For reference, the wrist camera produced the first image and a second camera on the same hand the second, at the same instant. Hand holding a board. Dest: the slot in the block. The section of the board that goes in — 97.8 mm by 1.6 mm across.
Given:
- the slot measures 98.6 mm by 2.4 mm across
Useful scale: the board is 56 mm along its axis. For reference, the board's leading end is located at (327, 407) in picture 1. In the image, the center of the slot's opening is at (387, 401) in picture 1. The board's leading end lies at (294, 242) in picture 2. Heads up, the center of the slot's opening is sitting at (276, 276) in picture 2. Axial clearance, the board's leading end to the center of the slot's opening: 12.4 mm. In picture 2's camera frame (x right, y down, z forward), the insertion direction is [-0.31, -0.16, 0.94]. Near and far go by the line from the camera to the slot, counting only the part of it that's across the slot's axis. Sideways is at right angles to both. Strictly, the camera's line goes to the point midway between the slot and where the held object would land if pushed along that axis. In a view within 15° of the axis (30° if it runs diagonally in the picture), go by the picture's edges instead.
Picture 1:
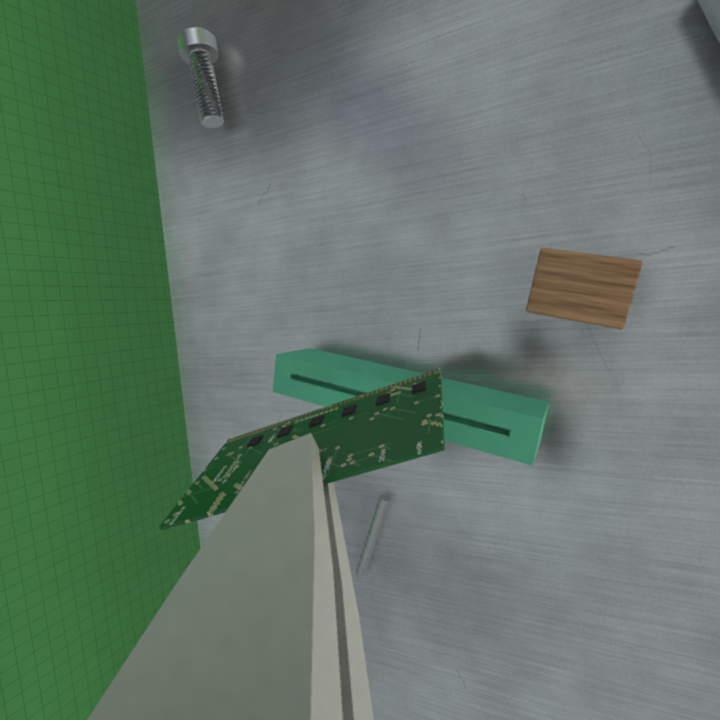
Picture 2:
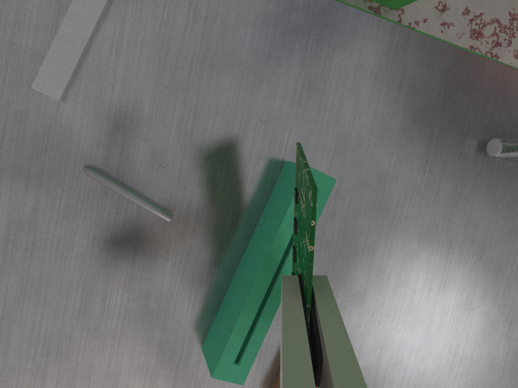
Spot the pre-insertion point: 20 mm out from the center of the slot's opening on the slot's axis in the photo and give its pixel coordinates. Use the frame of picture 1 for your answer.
(366, 412)
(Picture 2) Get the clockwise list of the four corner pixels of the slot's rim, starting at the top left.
(312, 191), (316, 192), (240, 361), (236, 360)
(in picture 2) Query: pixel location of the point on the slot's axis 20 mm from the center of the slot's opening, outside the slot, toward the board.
(291, 291)
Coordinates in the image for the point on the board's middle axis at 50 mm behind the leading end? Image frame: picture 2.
(305, 308)
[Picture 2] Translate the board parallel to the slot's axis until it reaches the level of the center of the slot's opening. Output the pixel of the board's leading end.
(285, 235)
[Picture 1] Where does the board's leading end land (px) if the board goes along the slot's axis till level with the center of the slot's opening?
(341, 401)
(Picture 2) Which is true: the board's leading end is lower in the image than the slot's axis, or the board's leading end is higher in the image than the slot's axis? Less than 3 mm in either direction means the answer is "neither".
Higher
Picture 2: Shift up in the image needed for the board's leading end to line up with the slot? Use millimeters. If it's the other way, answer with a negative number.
-21.3
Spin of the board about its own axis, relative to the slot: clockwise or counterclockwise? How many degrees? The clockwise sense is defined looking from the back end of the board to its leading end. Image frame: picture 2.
Counterclockwise, 28°
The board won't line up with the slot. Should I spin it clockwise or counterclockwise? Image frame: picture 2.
Spin it 28° clockwise.
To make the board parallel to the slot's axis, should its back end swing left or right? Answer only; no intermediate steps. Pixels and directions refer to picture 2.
Right
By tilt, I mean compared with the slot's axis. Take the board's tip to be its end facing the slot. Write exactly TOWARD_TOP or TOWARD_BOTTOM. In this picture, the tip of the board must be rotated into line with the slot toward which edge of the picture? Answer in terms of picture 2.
TOWARD_BOTTOM
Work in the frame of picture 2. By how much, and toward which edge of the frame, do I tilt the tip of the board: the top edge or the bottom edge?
12° toward the bottom edge
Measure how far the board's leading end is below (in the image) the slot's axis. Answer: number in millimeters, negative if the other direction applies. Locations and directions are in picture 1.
-8.5
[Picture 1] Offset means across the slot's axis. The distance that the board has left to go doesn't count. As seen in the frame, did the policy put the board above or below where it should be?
Above
